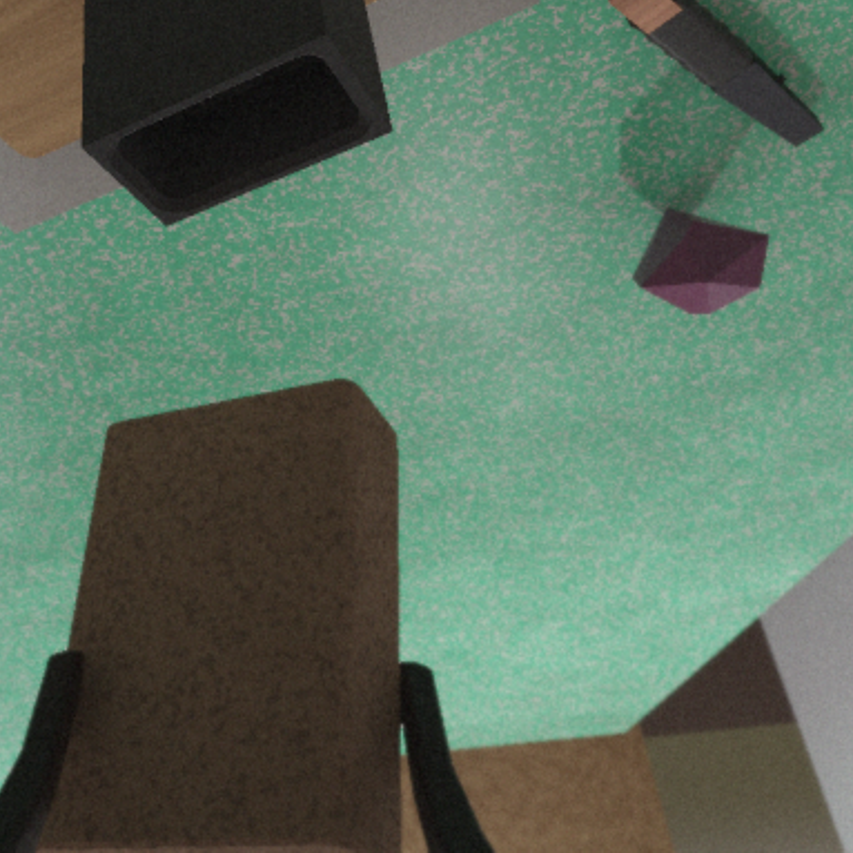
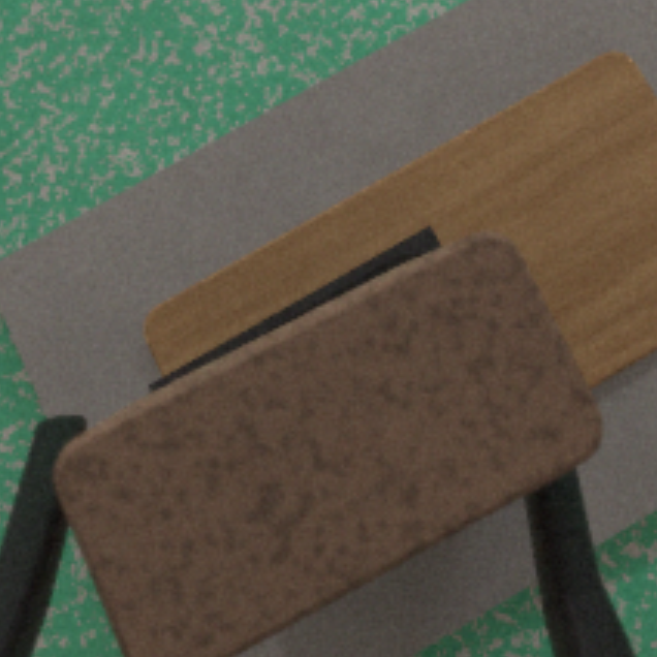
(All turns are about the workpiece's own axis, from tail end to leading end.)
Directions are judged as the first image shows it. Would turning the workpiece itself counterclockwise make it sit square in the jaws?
No

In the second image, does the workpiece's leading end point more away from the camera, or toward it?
Away

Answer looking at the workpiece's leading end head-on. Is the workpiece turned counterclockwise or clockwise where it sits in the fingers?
Clockwise
